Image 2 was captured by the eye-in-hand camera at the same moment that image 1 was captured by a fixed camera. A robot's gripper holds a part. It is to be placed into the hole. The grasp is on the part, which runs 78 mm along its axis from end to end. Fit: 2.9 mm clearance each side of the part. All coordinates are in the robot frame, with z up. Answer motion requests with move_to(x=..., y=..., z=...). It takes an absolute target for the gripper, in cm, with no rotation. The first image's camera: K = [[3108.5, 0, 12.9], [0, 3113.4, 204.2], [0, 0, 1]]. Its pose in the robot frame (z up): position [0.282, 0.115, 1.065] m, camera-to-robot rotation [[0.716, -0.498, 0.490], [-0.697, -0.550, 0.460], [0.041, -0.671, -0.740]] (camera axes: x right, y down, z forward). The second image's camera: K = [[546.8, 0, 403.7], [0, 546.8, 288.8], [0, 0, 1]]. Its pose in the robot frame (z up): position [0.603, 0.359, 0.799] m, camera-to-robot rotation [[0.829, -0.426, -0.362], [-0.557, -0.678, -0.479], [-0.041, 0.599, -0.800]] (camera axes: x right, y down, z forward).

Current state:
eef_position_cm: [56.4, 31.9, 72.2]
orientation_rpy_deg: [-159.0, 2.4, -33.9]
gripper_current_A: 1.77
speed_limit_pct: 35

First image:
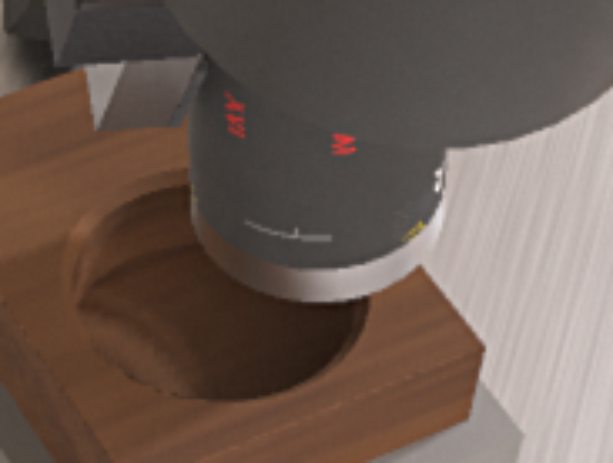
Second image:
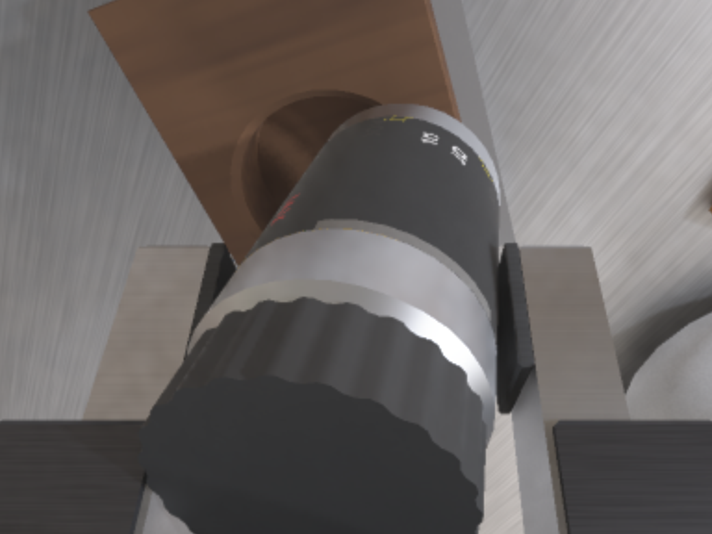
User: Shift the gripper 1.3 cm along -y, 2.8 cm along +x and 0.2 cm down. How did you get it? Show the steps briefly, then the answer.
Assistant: Now at [56.4, 31.9, 72.2]
Move by [2.8, -1.3, -0.2]
x: 56.4 + 2.8 = 59.2
y: 31.9 - 1.3 = 30.6
z: 72.2 - 0.2 = 72.0
Answer: move_to(x=59.2, y=30.6, z=72.0)
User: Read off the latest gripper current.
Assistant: 1.77 A
